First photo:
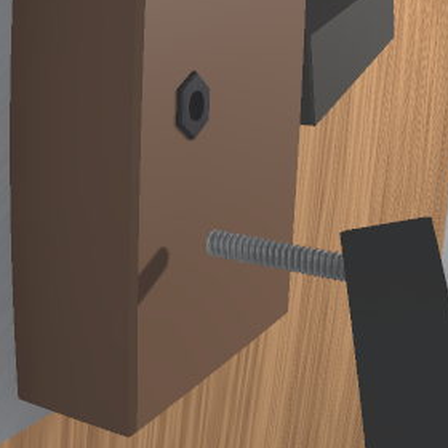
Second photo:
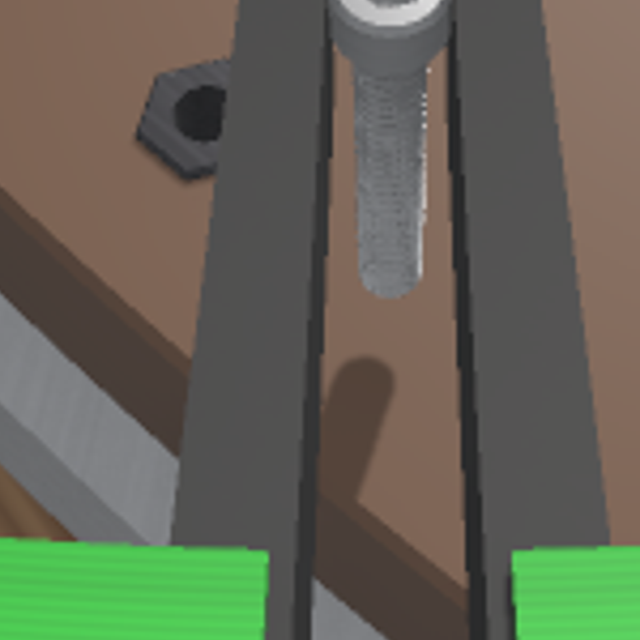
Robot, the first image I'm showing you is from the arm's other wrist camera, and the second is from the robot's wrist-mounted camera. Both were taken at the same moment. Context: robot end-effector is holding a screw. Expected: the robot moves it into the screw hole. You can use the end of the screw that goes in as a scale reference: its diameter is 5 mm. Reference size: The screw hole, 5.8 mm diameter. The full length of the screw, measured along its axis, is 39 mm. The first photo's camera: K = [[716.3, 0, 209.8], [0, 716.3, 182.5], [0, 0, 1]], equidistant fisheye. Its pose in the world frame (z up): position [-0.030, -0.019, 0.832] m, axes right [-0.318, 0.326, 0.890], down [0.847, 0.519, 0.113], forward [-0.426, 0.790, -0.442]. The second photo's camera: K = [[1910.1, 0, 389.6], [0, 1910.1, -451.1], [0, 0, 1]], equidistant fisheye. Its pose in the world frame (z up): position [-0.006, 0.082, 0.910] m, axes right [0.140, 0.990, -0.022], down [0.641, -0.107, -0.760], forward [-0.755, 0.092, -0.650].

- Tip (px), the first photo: [211, 242]
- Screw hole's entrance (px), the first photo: [196, 105]
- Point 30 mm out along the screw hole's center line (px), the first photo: [356, 118]
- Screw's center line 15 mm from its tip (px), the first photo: [288, 257]
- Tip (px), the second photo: [390, 271]
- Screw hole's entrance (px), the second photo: [206, 113]
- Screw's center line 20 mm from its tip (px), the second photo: [390, 142]
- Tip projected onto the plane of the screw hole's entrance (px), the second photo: [391, 303]
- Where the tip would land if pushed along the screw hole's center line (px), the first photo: [184, 237]
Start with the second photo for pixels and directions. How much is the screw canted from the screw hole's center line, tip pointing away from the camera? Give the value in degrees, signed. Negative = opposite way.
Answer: 1
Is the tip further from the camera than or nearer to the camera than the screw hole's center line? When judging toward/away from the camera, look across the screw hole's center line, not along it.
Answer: Nearer
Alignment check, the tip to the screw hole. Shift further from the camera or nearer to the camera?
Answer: Further
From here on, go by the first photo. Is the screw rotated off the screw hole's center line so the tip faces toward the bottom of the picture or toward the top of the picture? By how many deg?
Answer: 2° up
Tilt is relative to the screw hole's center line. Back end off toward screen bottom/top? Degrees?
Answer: Toward screen bottom, 2°
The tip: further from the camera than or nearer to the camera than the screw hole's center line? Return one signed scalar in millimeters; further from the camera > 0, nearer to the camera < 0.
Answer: 1.6
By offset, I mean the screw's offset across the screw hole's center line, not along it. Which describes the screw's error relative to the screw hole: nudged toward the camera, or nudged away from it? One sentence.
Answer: It's nudged away from the camera.
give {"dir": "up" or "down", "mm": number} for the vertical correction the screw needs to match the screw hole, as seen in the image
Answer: {"dir": "up", "mm": 24.3}
